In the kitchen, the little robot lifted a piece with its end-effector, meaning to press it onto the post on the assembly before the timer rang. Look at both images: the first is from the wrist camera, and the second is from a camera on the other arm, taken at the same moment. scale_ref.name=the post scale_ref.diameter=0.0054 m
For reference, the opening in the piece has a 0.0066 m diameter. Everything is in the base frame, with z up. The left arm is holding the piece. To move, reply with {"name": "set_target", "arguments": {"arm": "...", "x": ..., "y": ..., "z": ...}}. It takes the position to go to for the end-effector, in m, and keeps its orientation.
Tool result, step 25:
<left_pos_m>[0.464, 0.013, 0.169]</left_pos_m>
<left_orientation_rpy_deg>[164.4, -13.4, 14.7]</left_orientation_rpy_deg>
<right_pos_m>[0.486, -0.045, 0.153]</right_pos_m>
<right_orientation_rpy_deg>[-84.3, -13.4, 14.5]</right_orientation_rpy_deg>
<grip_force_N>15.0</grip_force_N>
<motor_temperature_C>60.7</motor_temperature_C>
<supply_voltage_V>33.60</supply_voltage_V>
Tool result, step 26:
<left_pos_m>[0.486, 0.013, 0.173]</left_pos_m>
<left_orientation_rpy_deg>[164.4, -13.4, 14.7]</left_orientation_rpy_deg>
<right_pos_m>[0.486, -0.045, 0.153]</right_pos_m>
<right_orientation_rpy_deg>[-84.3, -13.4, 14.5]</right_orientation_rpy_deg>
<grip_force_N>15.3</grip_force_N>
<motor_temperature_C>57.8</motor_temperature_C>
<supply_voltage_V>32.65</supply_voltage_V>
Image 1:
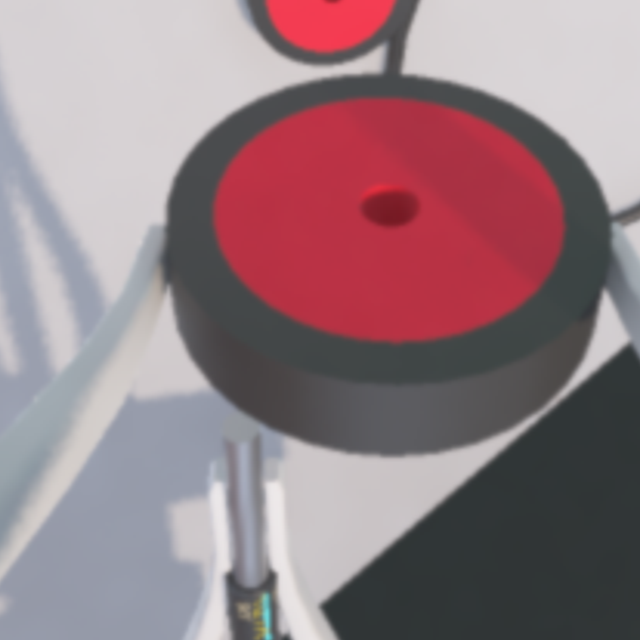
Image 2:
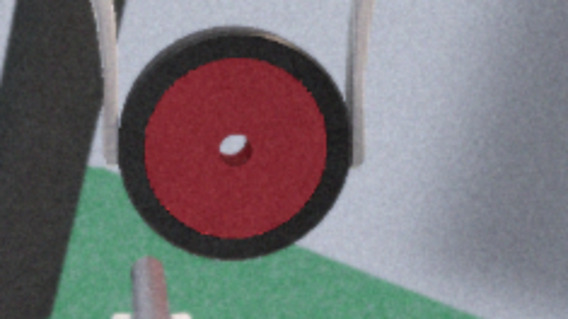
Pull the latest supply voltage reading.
32.65 V

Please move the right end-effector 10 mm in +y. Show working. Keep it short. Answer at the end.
Now at [0.486, -0.045, 0.153]
Move by [0.000, 0.010, 0.000]
x: 0.486 + 0.000 = 0.486
y: -0.045 + 0.010 = -0.035
z: 0.153 + 0.000 = 0.153
So: {"name": "set_target", "arguments": {"arm": "right", "x": 0.486, "y": -0.035, "z": 0.153}}
